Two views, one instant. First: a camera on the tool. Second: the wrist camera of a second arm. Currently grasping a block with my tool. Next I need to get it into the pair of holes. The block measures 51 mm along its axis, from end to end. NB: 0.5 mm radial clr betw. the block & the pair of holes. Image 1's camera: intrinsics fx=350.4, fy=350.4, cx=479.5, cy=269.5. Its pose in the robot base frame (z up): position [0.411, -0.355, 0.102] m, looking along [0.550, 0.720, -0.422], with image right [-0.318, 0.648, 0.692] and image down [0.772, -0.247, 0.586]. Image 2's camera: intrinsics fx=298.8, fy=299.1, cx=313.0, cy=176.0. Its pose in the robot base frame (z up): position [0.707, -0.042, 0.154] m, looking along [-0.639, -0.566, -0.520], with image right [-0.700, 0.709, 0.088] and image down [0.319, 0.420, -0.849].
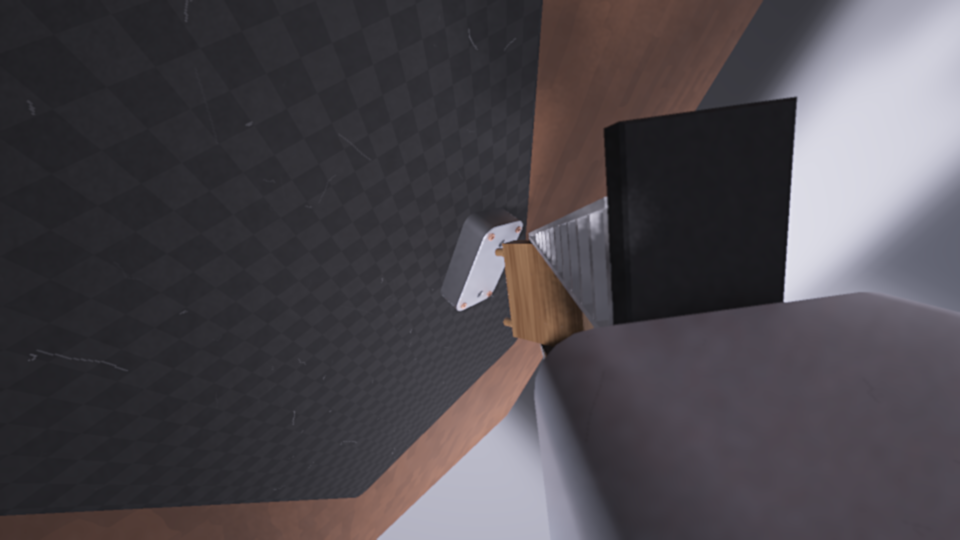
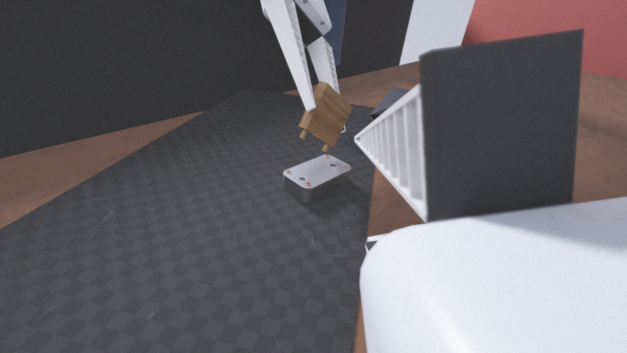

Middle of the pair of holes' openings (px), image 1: (490, 270)
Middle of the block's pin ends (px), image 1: (501, 287)
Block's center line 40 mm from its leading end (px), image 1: (565, 295)
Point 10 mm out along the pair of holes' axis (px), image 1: (502, 279)
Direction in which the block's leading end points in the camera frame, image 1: [-0.71, -0.06, 0.70]
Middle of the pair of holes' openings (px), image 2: (318, 171)
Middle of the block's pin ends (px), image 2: (313, 145)
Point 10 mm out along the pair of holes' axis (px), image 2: (319, 161)
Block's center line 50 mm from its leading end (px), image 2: (336, 96)
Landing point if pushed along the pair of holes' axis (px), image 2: (311, 162)
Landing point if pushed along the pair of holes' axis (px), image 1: (478, 268)

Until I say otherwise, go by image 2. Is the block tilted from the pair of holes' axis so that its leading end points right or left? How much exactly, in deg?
Left, 19.2 degrees

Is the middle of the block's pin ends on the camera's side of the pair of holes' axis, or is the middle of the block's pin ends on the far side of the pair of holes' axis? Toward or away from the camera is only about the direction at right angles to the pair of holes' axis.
Far side

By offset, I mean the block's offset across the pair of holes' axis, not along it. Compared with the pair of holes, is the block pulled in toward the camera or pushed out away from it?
Pushed out

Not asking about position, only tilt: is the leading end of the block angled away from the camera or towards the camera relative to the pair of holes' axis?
Towards

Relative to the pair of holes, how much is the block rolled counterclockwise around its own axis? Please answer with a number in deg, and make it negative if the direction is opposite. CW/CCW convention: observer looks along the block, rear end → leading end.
1.7
